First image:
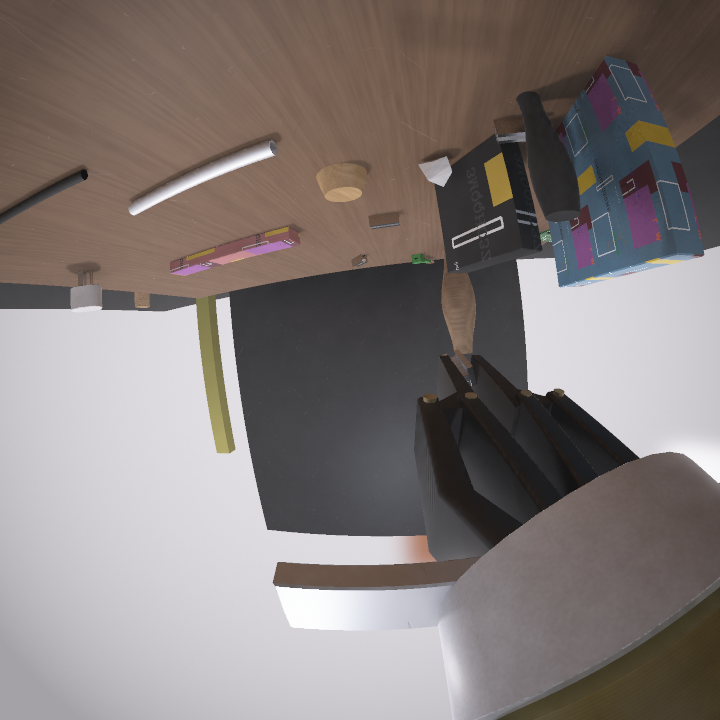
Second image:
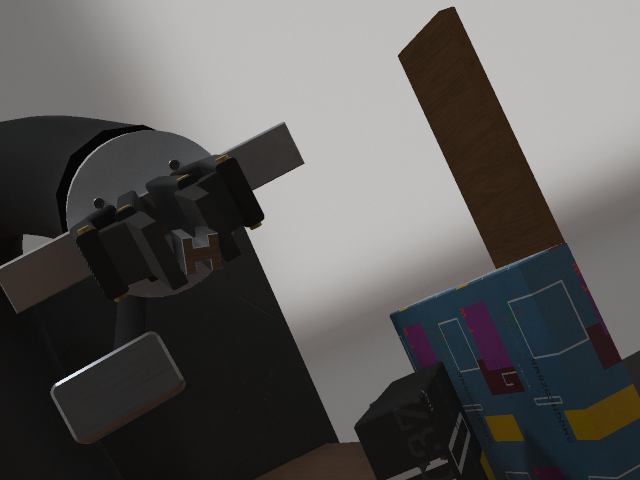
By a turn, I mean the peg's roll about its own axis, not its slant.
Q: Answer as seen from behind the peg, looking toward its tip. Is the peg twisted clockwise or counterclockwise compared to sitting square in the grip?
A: counterclockwise
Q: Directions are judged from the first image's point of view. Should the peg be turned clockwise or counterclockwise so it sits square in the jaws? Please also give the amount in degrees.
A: 19 deg clockwise
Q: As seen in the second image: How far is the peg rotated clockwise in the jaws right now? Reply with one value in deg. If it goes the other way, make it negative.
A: 19
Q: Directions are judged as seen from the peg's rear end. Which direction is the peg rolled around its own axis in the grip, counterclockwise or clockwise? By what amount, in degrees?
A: 19 deg counterclockwise
